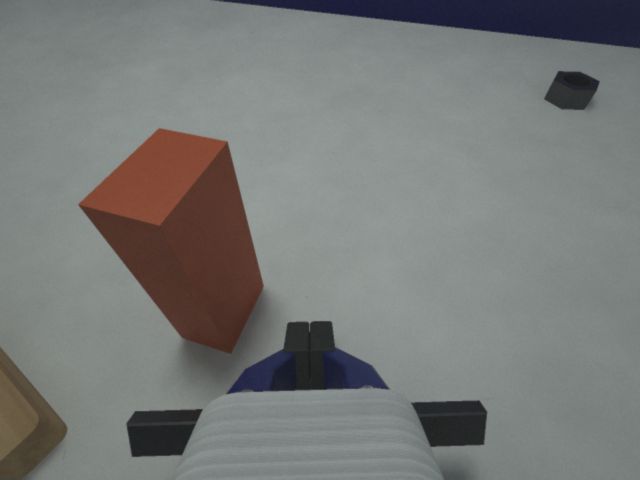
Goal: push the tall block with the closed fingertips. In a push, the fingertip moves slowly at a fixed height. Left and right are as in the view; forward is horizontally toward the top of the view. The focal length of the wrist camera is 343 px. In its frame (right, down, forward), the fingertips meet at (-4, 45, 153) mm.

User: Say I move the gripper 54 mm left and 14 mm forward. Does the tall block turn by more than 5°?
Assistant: Yes.

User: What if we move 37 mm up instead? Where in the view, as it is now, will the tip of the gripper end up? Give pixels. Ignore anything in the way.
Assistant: (307, 298)

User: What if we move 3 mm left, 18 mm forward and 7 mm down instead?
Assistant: (305, 310)
